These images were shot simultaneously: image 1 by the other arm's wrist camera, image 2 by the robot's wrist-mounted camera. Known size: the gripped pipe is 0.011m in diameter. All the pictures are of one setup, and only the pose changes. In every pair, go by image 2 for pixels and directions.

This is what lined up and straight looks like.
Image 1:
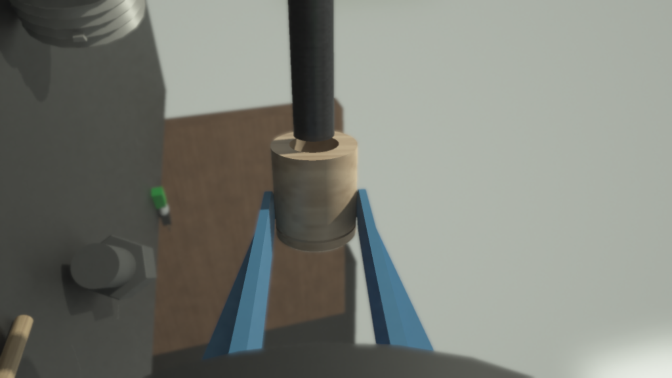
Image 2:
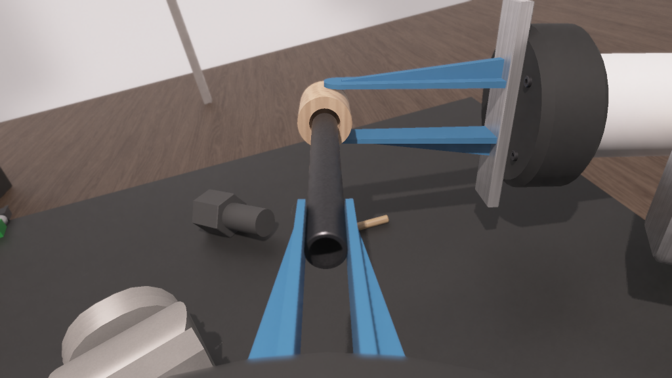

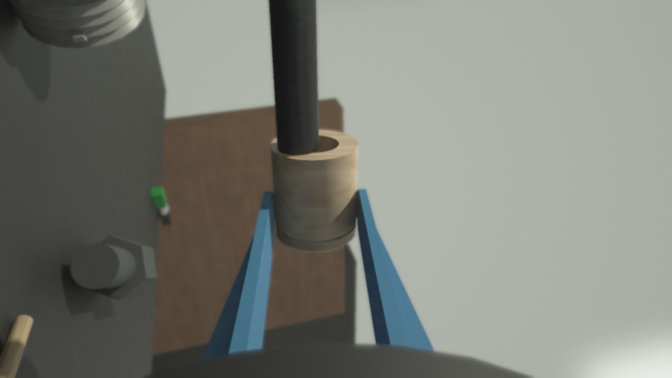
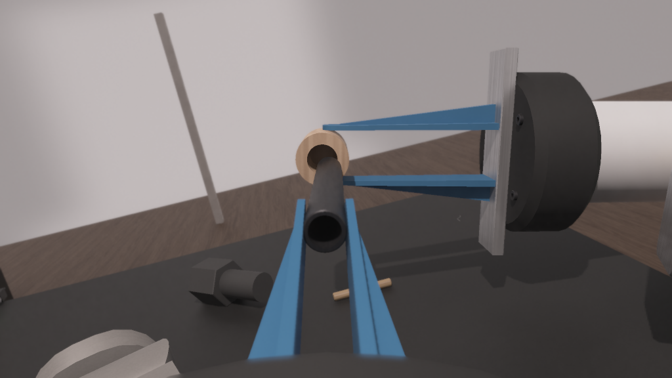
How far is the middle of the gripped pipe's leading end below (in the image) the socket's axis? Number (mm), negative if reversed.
4.2
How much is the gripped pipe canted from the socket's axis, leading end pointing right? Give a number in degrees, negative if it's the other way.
0
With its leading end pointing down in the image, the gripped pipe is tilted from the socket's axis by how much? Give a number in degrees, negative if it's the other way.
0

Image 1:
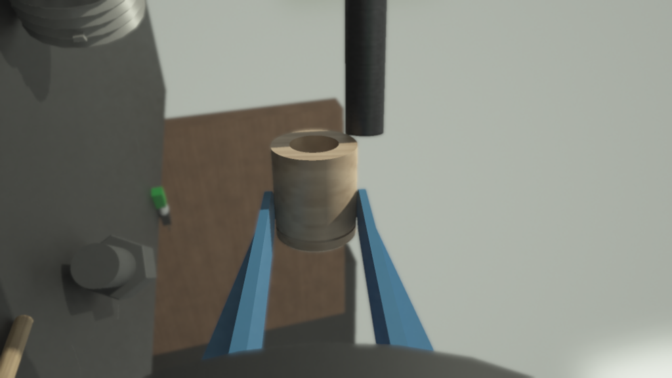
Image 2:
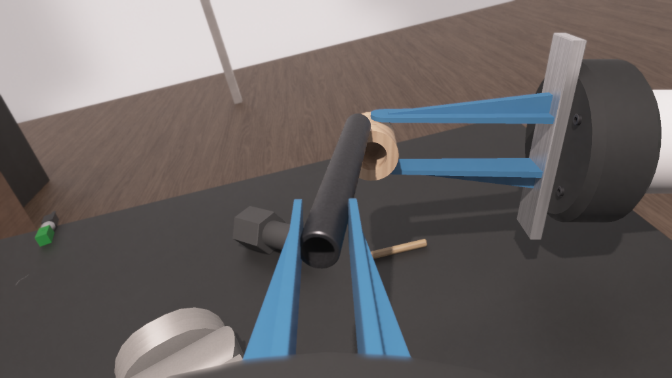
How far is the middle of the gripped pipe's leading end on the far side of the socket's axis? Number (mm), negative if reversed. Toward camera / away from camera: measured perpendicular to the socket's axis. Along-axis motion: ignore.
-14.7
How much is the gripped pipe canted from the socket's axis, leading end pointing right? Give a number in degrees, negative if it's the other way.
6
